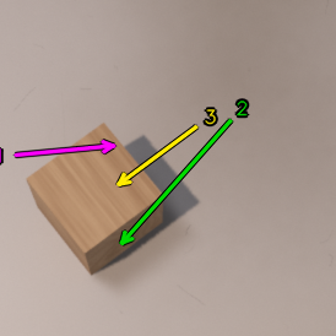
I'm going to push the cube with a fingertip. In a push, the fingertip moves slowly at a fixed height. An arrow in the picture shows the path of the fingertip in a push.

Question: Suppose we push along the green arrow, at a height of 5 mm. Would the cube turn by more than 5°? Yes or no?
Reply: Yes
